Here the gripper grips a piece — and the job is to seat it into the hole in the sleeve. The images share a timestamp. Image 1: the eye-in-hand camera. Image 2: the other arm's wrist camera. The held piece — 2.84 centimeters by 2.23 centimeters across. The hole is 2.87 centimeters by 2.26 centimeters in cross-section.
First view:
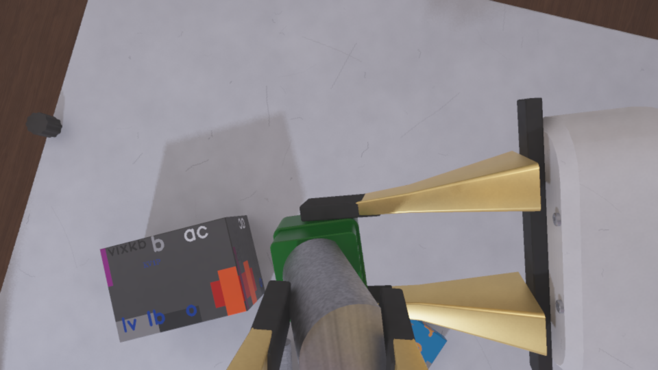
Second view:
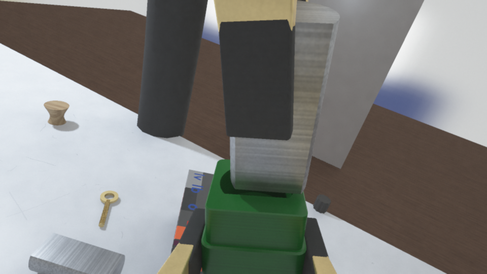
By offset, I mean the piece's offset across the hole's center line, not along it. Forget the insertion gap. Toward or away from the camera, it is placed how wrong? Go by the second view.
Too much toward the camera

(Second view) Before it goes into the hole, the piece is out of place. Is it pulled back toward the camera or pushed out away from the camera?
Pulled back
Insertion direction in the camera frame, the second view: [-0.04, 0.91, 0.42]
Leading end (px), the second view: [268, 175]
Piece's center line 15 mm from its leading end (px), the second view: [271, 144]
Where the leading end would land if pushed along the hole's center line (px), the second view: [267, 185]
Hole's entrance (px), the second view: [257, 183]
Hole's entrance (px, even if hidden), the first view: [318, 278]
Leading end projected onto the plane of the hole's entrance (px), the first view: [319, 268]
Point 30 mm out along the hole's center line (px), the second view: [262, 109]
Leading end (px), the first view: [318, 273]

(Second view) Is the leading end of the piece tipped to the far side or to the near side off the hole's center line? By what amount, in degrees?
Far side, 13°

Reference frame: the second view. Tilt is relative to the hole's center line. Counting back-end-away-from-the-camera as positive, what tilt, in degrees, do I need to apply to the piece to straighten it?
13 degrees

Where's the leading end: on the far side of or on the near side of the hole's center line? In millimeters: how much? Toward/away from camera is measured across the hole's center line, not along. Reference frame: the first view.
Near side, 4.1 mm

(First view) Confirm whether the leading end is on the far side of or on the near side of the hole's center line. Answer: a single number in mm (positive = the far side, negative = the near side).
-4.1
